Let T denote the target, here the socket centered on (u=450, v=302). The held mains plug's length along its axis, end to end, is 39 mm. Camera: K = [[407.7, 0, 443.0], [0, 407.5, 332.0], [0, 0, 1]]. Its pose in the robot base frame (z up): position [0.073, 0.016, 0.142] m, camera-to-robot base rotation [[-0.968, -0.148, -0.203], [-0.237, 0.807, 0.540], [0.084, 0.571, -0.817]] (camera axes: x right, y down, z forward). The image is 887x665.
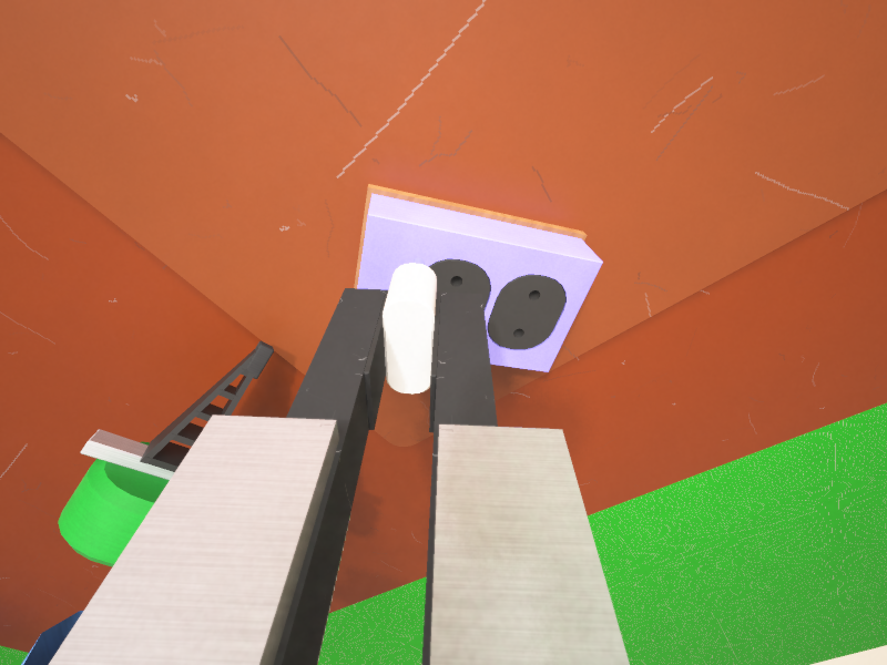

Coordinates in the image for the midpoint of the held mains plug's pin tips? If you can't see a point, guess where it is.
[418, 286]

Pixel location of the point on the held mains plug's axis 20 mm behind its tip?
[414, 315]

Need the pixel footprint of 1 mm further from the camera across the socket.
2.1

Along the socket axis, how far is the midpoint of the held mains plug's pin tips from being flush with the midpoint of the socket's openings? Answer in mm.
7.0 mm

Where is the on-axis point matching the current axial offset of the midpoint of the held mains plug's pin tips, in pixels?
[452, 311]

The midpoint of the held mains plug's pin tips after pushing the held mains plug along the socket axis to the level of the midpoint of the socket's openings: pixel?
[417, 277]

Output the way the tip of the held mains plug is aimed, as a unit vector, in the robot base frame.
[-0.10, -0.02, -0.99]

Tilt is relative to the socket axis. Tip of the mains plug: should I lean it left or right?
Left.

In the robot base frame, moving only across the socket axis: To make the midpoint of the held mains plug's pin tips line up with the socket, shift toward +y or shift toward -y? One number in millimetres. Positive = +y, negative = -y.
8.2

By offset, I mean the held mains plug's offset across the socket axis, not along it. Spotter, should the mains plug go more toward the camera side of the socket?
No

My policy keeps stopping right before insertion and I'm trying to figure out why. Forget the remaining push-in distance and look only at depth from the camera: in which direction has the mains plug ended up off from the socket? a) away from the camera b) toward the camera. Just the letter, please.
b

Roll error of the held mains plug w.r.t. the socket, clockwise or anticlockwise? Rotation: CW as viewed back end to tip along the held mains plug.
anticlockwise

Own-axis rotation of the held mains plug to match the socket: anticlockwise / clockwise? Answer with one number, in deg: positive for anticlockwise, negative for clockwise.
-12

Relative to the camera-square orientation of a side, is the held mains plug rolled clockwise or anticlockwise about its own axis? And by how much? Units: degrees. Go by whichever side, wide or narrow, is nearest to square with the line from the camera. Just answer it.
7° anticlockwise
